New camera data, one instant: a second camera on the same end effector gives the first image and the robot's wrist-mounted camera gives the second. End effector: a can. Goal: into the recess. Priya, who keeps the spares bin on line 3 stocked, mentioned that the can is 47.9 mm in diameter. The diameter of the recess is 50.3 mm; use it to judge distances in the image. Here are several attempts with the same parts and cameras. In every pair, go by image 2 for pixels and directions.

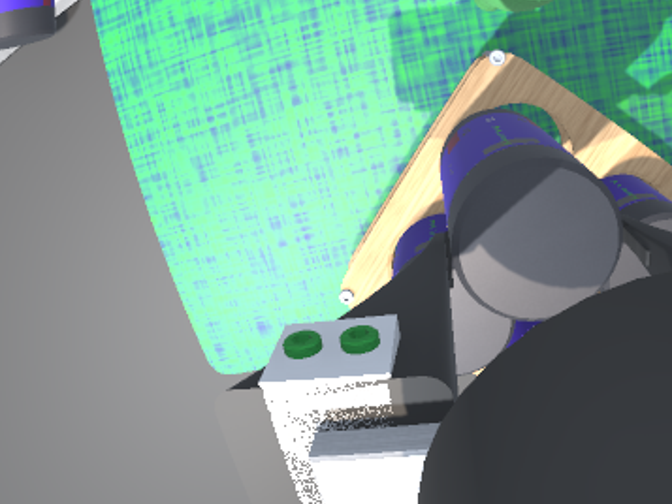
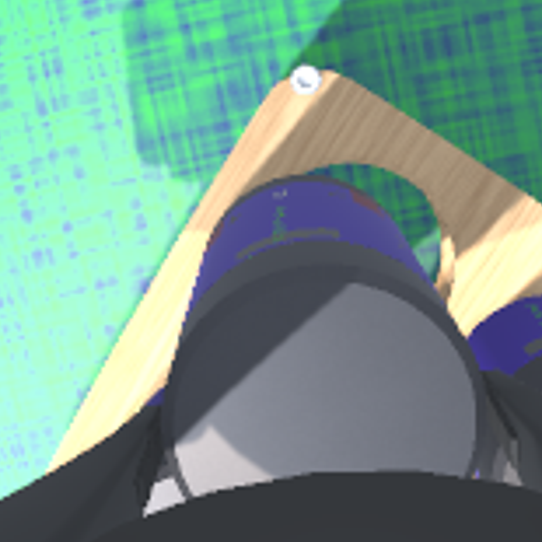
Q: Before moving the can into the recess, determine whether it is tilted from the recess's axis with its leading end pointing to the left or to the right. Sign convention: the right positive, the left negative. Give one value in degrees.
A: -0.9

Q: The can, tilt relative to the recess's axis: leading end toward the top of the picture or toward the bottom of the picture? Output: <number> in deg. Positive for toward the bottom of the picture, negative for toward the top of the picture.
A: -1.3

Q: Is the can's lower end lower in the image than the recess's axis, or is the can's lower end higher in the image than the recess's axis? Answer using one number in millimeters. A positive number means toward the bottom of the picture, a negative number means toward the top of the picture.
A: +0.3

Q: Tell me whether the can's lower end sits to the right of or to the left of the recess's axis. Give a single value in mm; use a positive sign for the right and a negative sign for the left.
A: -10.2

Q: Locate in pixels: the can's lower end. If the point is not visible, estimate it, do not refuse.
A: (305,275)

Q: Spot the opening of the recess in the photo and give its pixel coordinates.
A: (349,270)

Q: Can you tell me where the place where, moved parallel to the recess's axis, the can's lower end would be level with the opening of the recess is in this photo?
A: (305,272)

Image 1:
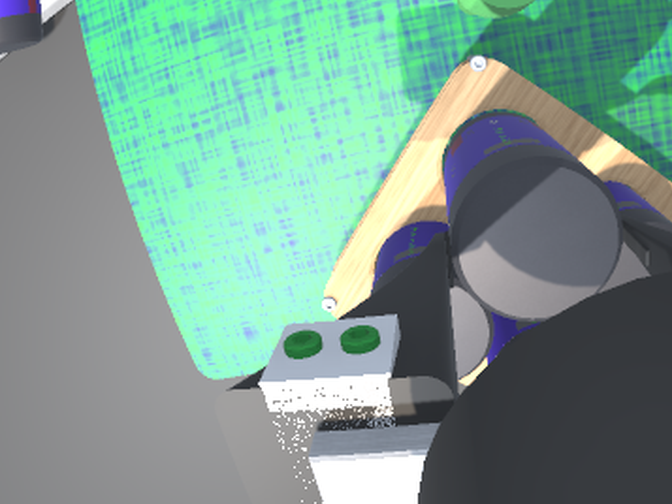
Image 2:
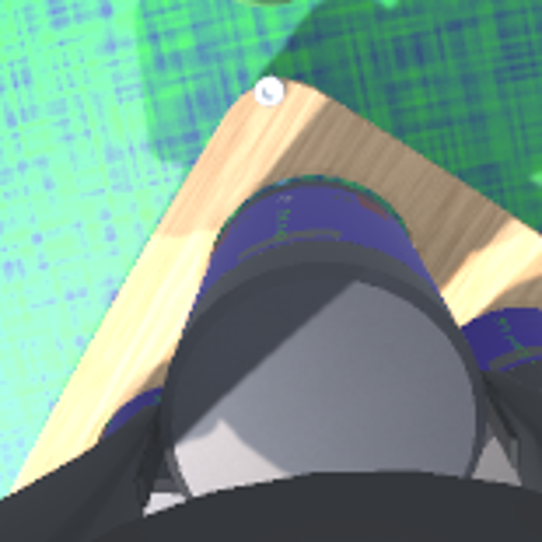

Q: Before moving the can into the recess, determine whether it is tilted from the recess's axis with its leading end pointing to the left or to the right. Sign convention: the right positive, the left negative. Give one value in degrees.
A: 0.0

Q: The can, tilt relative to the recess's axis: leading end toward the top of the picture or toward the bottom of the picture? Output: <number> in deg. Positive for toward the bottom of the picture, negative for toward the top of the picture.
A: -0.1

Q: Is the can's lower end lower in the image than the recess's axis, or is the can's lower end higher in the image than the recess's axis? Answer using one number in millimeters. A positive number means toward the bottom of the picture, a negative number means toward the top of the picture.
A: -0.5

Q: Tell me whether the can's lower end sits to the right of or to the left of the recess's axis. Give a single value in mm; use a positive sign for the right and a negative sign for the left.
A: -0.3

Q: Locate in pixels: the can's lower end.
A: (313,281)

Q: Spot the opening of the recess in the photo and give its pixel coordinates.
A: (314,283)

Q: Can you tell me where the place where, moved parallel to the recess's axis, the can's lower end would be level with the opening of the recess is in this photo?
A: (313,281)

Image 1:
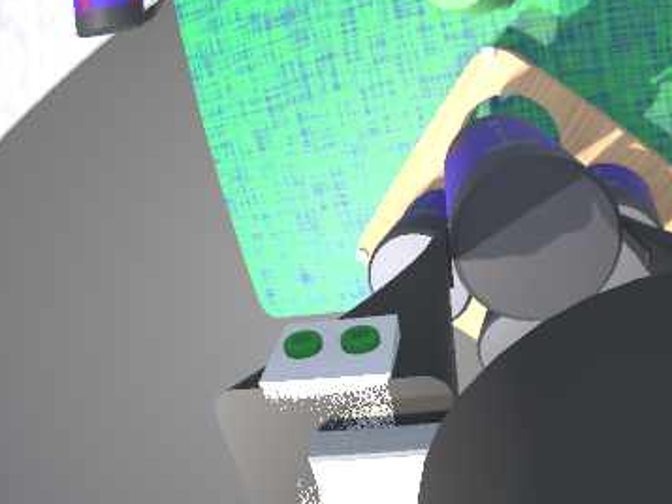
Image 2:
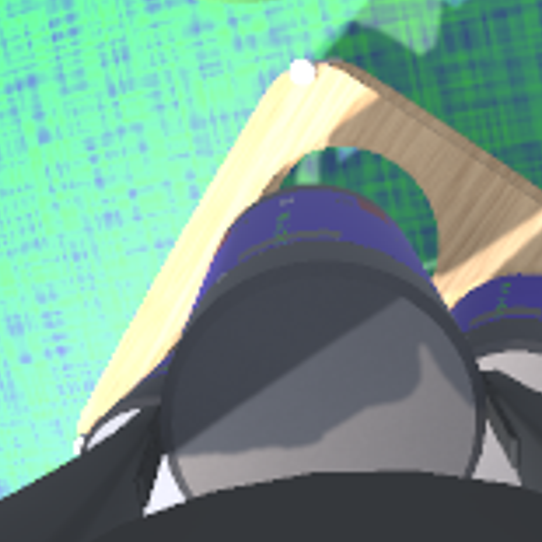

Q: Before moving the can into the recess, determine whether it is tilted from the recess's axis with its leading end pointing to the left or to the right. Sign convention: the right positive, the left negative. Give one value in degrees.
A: -13.5

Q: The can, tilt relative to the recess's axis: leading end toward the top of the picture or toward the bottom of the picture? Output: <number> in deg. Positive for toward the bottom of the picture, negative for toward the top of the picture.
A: +1.8

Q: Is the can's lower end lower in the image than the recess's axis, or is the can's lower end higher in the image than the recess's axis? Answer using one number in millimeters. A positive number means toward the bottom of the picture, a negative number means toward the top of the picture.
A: +3.1

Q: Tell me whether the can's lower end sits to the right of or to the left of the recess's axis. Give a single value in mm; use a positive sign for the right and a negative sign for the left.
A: 0.0

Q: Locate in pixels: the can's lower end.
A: (313,285)

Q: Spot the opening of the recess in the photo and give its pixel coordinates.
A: (342,242)

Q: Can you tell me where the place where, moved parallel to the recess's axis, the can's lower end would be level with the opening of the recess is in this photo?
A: (342,254)

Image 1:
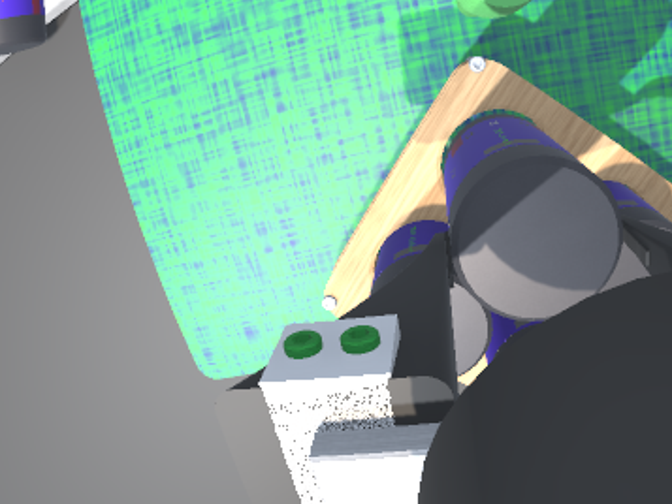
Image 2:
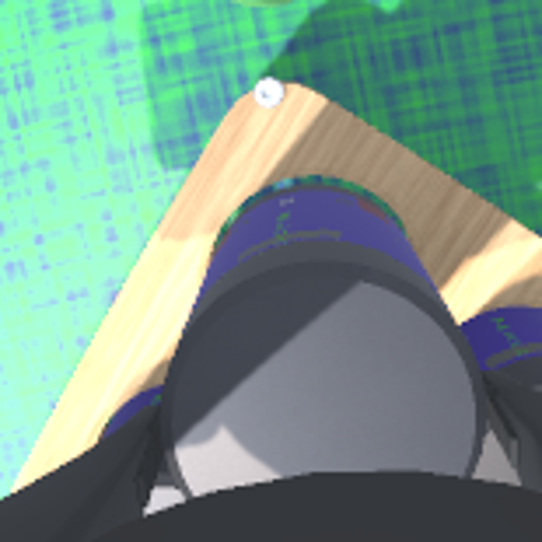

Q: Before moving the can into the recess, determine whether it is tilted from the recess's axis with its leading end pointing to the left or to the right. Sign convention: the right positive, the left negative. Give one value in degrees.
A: 0.0

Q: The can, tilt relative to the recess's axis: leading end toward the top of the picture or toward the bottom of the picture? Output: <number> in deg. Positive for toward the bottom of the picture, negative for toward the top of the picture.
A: 0.0

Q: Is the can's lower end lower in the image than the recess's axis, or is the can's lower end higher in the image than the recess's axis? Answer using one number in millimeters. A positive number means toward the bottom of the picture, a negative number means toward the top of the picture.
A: 0.0

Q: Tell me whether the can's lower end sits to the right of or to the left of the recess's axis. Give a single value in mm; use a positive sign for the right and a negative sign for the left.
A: 0.0

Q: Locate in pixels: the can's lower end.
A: (313,285)

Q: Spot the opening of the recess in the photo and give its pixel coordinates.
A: (313,283)

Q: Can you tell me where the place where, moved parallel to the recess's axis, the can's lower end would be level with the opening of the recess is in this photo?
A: (313,283)
